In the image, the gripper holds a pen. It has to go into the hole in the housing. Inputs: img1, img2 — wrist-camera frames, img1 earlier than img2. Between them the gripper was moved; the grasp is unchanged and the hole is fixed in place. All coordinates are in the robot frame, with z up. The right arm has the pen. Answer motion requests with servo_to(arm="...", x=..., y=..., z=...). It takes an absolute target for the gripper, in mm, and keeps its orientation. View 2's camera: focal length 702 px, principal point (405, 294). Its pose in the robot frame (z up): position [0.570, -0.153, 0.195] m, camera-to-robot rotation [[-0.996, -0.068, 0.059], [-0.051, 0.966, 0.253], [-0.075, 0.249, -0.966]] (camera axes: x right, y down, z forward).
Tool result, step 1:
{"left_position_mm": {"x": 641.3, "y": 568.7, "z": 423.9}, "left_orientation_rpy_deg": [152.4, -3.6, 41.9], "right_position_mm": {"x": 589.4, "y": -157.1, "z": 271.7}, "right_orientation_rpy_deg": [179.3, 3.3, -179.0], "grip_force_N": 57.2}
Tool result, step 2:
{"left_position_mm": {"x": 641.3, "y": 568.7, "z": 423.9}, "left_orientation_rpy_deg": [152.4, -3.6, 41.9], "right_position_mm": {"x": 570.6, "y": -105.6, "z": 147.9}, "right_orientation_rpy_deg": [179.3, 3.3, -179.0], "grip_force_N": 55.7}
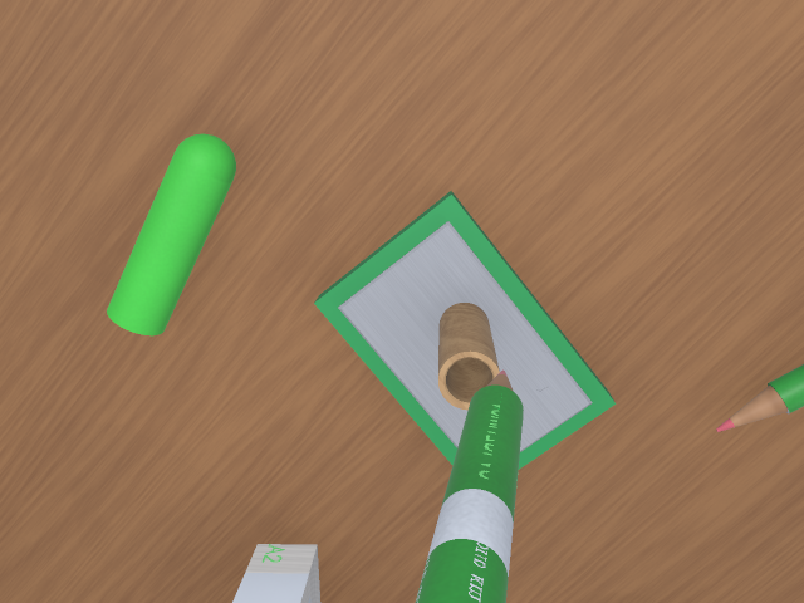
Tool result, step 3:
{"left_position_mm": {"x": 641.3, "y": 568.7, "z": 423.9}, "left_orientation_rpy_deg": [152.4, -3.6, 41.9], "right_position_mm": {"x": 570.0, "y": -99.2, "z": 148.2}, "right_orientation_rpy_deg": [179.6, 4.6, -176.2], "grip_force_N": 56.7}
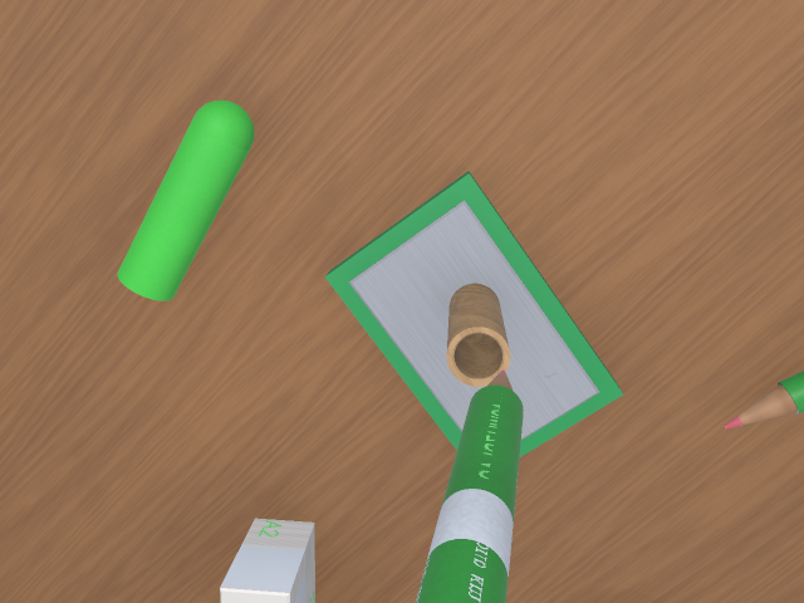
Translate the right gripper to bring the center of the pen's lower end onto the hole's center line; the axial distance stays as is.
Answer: servo_to(arm="right", x=575.0, y=-100.0, z=148.2)

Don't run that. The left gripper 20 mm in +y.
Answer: servo_to(arm="left", x=641.3, y=588.7, z=423.9)

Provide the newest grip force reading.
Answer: 56.7 N
